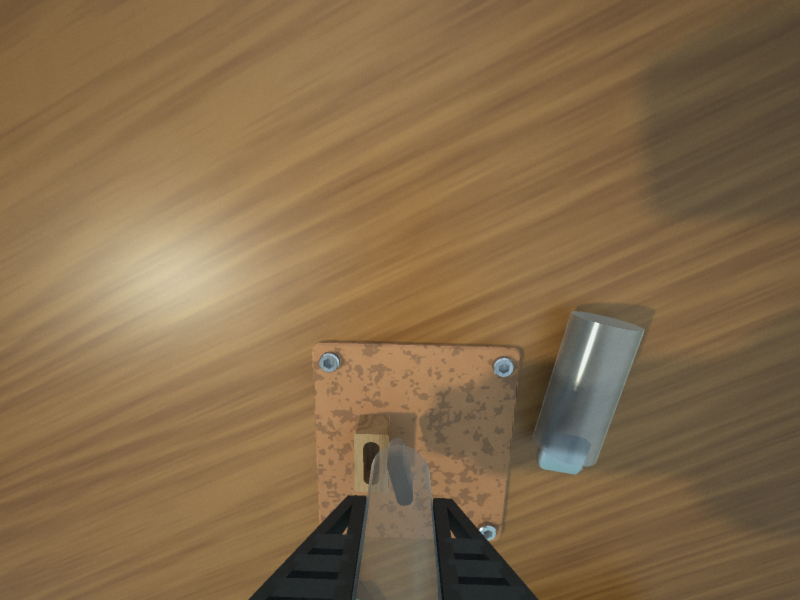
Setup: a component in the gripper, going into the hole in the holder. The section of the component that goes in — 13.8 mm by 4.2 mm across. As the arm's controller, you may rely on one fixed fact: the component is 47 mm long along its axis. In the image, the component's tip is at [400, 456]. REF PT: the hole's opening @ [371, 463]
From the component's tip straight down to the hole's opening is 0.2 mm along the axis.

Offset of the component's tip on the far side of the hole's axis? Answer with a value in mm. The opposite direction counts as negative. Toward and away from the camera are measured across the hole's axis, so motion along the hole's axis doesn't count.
-4

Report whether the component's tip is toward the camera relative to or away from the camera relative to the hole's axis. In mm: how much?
Toward, 4 mm

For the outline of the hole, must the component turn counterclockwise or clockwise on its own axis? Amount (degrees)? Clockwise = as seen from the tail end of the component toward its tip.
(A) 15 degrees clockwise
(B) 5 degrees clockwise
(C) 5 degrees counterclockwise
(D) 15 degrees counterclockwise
A

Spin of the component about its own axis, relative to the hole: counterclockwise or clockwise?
Counterclockwise

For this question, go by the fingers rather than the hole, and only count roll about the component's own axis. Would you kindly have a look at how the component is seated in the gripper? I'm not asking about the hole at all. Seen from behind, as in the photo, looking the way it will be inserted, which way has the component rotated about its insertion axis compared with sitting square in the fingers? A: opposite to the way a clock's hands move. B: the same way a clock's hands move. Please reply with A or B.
A

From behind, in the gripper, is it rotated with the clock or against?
against

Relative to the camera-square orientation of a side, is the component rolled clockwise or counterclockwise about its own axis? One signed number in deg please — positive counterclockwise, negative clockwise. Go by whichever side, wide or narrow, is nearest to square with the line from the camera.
+15
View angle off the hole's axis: 40 degrees
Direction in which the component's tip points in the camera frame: [0.02, -0.21, 0.98]
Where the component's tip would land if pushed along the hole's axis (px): [400, 455]
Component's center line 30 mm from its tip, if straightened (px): [398, 562]
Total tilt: 1 degree
